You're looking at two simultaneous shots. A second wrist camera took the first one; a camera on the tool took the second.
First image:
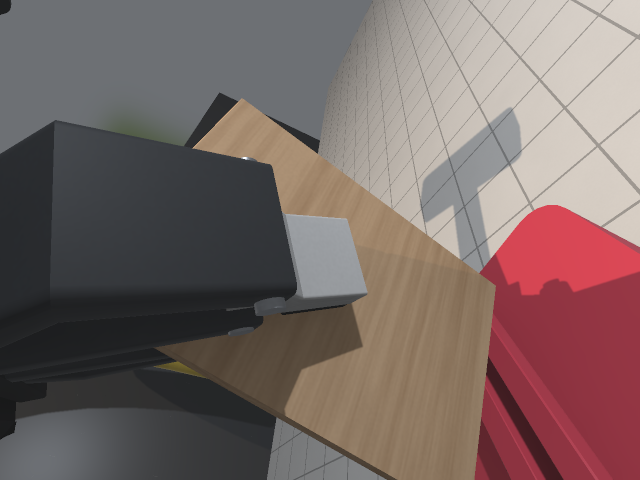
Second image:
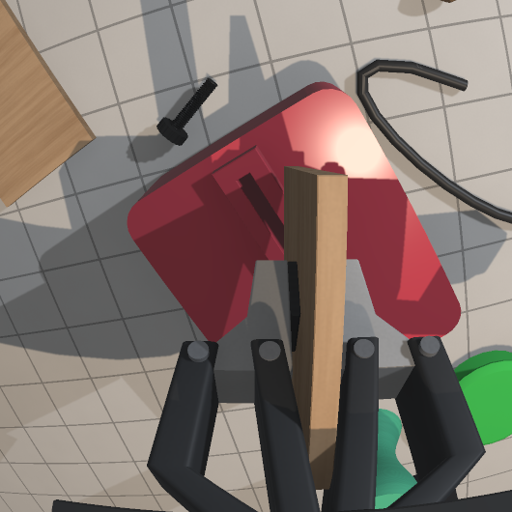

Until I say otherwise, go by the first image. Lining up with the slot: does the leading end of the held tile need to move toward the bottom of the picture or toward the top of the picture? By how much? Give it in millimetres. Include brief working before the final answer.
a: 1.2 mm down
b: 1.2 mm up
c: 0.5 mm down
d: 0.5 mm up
Leading end at [477, 382], slot at [500, 394]
Gap along the axis ≈ 8.9 mm
Pushed straight in, it lands at [503, 390]
Its miss has a component of 4.6 px toward the top of the picture
Scale that way ≈ 3.76 px/mm
Offset = 4.6 / 3.76 = 1.2 mm
So: a
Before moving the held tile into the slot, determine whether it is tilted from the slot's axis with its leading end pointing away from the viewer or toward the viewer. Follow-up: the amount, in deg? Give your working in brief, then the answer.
If it were straight, the held tile would be seen about 48° from end-on
It's seen about 50° from end-on
Its back end leans 50 - 48 = 2° away from the viewer, so its leading end points toward the viewer
So: toward, 2 deg
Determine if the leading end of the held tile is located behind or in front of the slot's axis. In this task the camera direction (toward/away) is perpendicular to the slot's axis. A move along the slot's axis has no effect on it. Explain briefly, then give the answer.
The first image: leading end at [477, 382], slot at [500, 394]
The second image: leading end at [291, 253], slot at [287, 246]
Let g be the gap along the axis, d the offset away from the first image's camera, and s the offset downward in the first image
s ≈ -1.2 mm
In the first image it looks 5.7 mm out along the axis: 0.7 g + 0.71 d + 0.01 s = 5.7
In the second image it looks 1.2 mm across the axis (right is positive): -0.94 d - 0.35 s = 1.2
Solving: g = 9.0 mm, d = -0.8 mm
So: in front
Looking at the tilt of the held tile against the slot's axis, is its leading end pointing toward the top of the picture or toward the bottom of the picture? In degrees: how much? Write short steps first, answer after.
Leading end at [477, 382]
30 mm back along its center line: [391, 324]
If it were straight, that would be at [382, 350]
The difference has a component of 27.4 px toward the top of the picture
At about 4.05 px/mm, that's 27.4 / 4.05 = 6.8 mm
Its back end leans asin(6.8 / 30) = 13° that way, so its leading end points toward the bottom of the picture
So: down, 13 deg
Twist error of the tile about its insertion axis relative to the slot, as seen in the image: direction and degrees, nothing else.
clockwise 32°
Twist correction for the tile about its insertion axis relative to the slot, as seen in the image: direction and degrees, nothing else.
counterclockwise 32°
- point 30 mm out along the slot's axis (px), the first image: [409, 364]
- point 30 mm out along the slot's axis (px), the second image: [287, 281]
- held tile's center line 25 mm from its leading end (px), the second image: [296, 268]
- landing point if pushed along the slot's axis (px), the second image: [290, 244]
